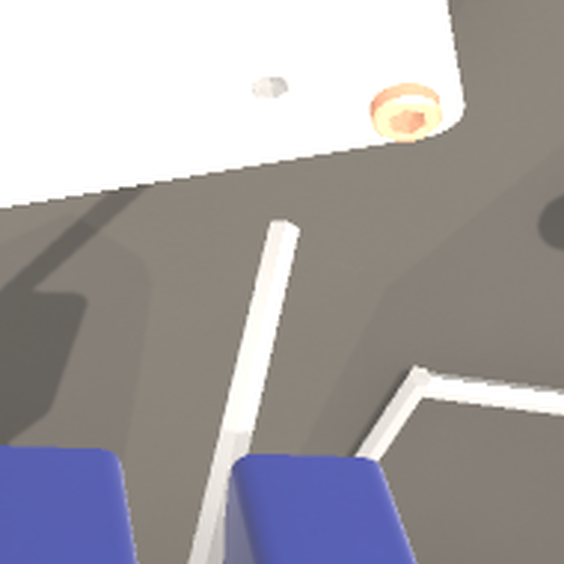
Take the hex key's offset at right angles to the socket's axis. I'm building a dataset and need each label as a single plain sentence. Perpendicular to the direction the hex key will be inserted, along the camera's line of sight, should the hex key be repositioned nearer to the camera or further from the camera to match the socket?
It should be repositioned nearer to the camera.
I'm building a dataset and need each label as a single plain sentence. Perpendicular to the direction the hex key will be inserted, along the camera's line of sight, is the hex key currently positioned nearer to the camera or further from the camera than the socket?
It is positioned further from the camera.
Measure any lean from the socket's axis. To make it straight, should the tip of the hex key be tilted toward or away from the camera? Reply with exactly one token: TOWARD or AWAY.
AWAY
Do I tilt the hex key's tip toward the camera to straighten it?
No.
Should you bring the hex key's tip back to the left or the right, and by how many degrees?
The left, 18°
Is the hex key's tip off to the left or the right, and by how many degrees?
The right, 18°
